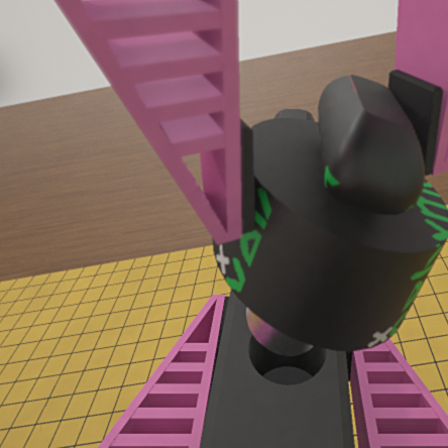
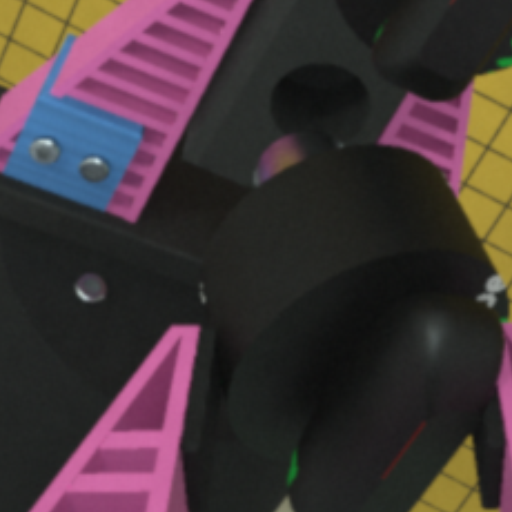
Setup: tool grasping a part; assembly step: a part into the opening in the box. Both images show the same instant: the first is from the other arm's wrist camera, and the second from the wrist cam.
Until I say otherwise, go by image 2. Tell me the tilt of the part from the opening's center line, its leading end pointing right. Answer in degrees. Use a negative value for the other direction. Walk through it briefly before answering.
Leading end at [299, 164]
30 mm back along its center line: [372, 357]
If it were straight, that would be at [288, 347]
The difference has a component of 84.5 px right
At about 9.23 px/mm, that's 84.5 / 9.23 = 9.2 mm
Its back end leans asin(9.2 / 30) = 18° that way, so its leading end points left
So: -18
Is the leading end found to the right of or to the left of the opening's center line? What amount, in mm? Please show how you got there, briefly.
Leading end at [299, 164], opening at [320, 105]
Gap along the axis ≈ 9.7 mm
Pushed straight in, it lands at [302, 120]
Its miss has a component of 17.3 px left
Scale that way ≈ 6.94 px/mm
Offset = 17.3 / 6.94 = 2.5 mm
So: Left, 2.5 mm
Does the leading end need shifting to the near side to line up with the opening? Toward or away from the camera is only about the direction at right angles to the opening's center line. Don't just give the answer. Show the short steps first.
Image 2: leading end at [299, 164], opening at [320, 105]
Image 1: leading end at [281, 322], opening at [287, 346]
Let g be the gap along the axis, d the offset away from image 2's camera, and s the offset to the right in image 2
s ≈ -2.5 mm
In image 2 it looks 7.8 mm out along the axis: 0.58 g + 0.81 d + 0.01 s = 7.8
In image 1 it looks 3.4 mm out along the axis: 0.63 g - 0.71 d + 0.32 s = 3.4
Solving: g = 9.7 mm, d = 2.7 mm
So: Yes
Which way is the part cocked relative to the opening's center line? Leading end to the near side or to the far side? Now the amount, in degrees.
Near side, 6°
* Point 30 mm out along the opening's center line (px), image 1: [288, 210]
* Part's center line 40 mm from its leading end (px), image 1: [369, 115]
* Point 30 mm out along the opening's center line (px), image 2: [315, 261]
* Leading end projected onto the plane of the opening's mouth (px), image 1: [281, 364]
